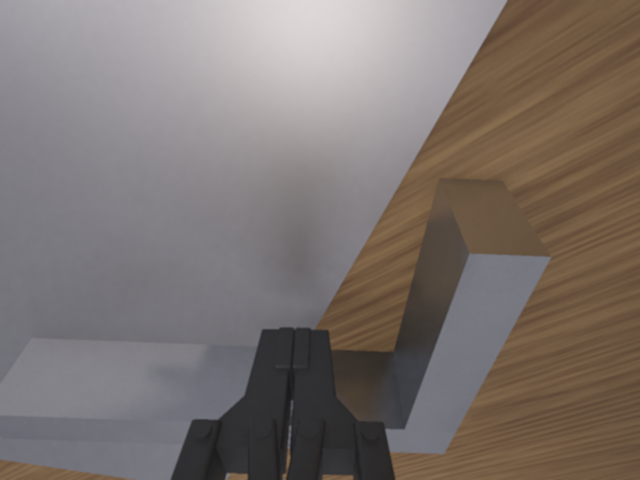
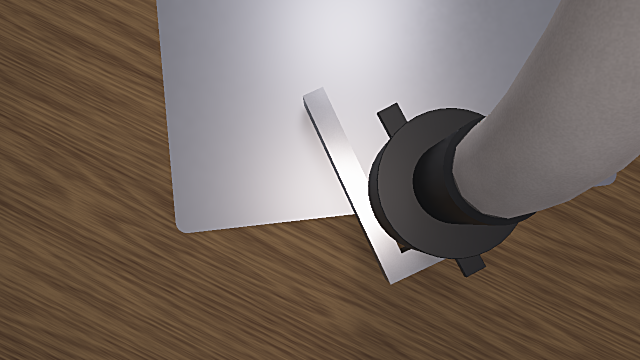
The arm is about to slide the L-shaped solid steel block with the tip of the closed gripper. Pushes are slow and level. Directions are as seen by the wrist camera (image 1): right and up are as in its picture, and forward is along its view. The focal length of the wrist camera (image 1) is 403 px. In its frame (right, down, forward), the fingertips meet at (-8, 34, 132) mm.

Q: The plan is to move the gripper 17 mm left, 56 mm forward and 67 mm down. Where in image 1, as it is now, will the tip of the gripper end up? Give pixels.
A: (266, 457)

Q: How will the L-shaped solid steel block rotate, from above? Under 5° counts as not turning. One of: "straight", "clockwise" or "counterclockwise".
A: straight

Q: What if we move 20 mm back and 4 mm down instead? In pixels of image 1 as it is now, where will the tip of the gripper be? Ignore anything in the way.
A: (292, 377)

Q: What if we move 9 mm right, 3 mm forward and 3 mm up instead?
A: (322, 333)
